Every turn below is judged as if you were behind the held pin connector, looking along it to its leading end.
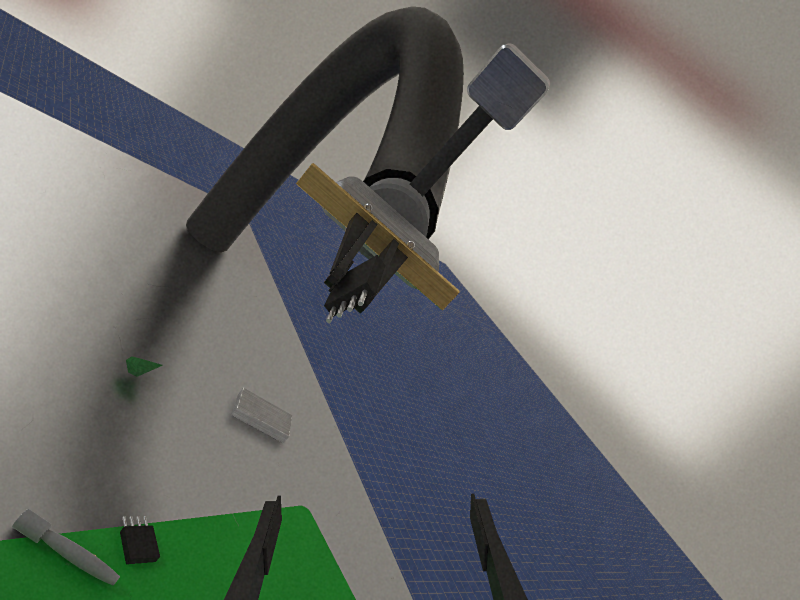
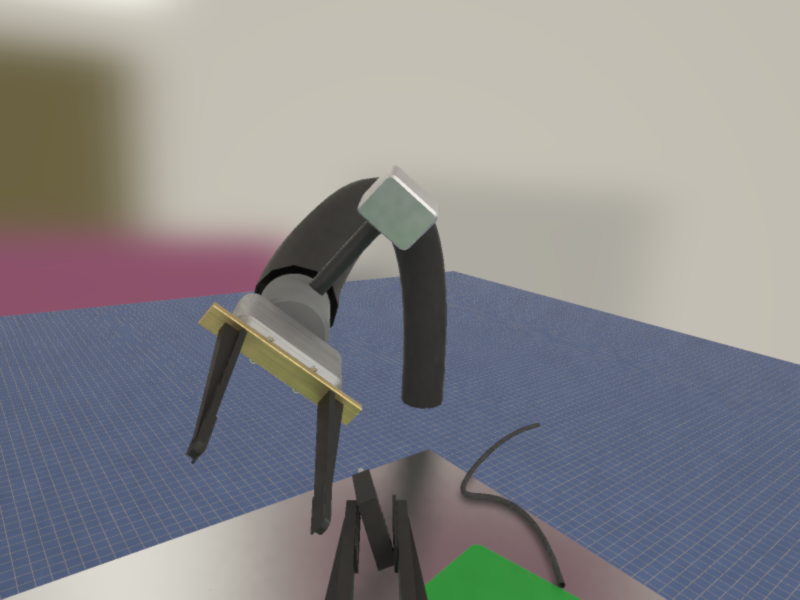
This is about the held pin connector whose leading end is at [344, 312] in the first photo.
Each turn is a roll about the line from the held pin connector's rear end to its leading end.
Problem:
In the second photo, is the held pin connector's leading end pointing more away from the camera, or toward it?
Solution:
away

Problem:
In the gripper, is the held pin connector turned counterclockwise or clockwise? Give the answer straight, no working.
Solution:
counterclockwise
